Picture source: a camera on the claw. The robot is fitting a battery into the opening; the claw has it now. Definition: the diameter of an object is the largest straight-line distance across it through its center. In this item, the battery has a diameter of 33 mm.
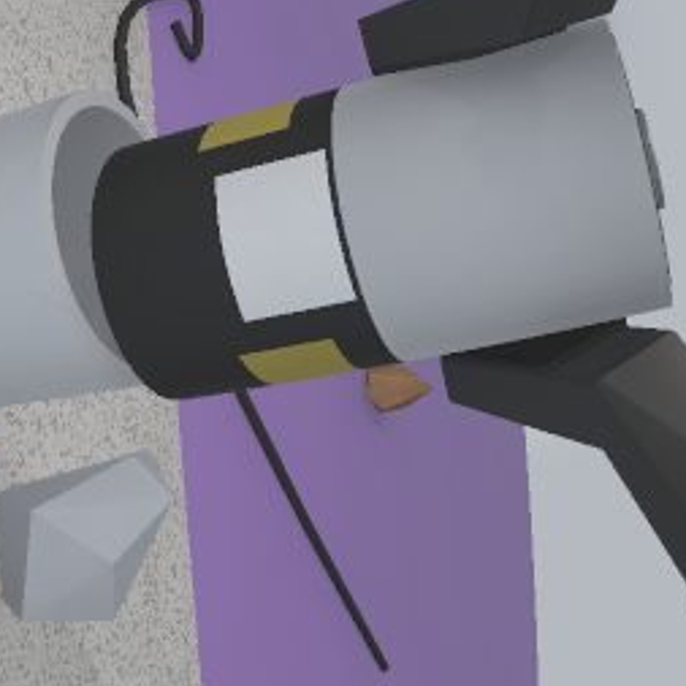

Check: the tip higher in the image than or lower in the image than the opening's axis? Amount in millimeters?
Lower, 5.5 mm
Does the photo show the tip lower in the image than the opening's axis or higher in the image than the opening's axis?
Lower
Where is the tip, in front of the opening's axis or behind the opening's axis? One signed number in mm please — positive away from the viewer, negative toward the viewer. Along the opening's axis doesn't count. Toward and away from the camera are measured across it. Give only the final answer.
2.5
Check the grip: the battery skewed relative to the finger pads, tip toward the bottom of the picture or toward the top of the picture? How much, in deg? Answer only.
Down, 1 degree
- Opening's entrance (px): (125, 234)
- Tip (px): (156, 272)
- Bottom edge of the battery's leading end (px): (185, 397)
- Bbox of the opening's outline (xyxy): [52, 105, 186, 366]
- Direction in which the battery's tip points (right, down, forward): [-0.90, 0.23, 0.38]
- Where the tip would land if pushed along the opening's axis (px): (144, 275)
